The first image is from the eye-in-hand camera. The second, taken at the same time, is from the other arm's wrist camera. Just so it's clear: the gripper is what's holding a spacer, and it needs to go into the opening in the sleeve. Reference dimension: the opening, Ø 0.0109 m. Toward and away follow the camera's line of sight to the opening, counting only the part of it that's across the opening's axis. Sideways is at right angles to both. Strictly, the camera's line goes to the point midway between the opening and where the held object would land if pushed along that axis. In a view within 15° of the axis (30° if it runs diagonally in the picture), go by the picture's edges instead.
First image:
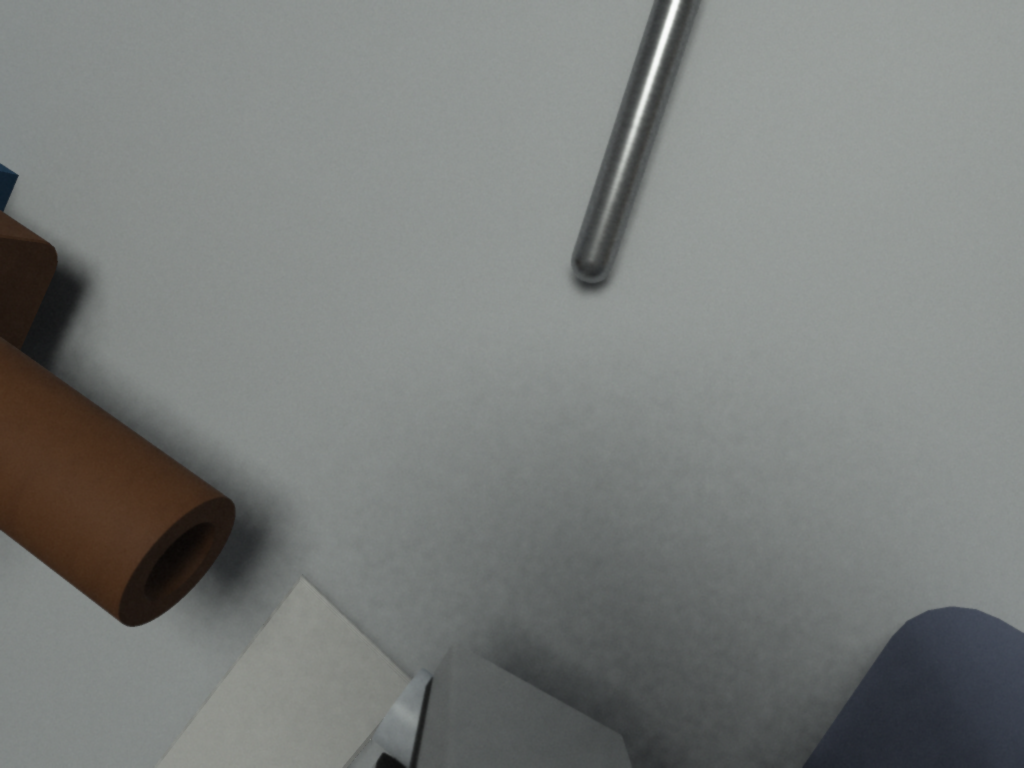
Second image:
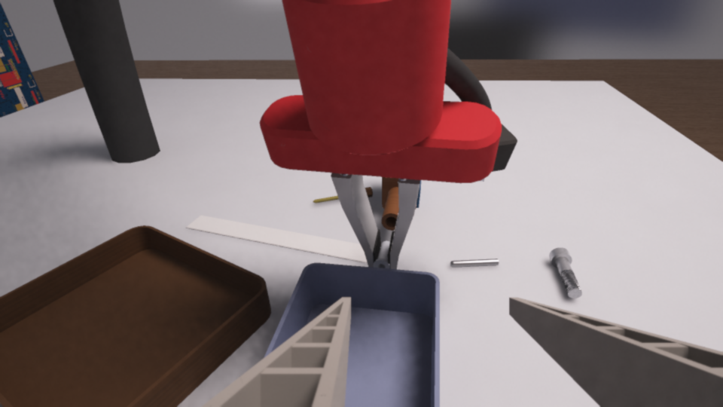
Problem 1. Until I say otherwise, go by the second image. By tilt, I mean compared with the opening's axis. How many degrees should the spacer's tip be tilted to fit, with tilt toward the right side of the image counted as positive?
-2°
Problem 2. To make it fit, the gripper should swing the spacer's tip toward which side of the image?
Left
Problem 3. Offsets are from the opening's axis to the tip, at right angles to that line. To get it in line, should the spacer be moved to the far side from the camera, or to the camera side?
To the camera side, 3 mm.
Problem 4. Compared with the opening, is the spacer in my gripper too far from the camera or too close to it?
It's too far from the camera.
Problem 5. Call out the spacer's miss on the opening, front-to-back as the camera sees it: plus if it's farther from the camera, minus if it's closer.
+3 mm
